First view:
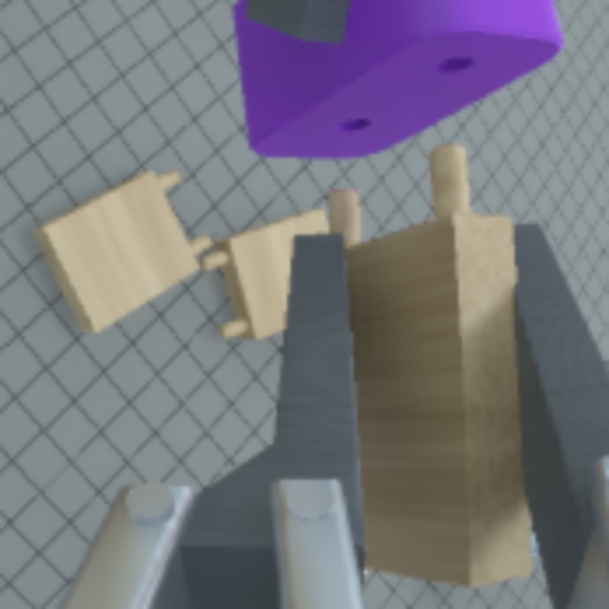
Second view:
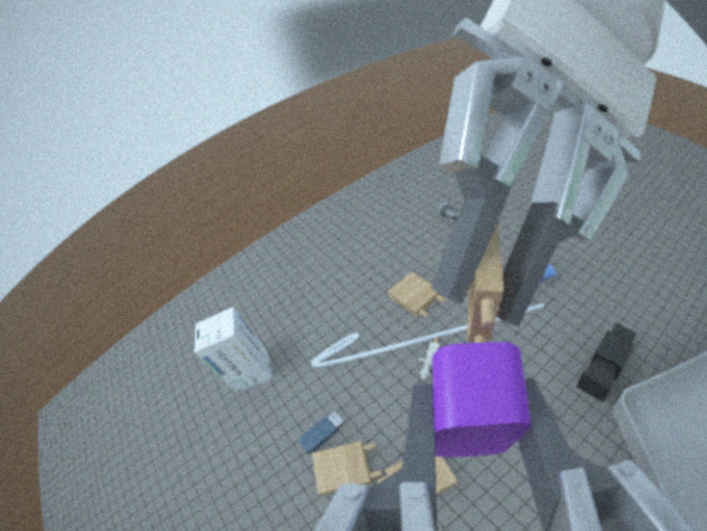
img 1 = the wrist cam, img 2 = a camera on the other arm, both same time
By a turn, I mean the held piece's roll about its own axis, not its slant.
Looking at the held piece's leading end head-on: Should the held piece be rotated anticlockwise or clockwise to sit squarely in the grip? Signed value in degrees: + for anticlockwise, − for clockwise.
-31
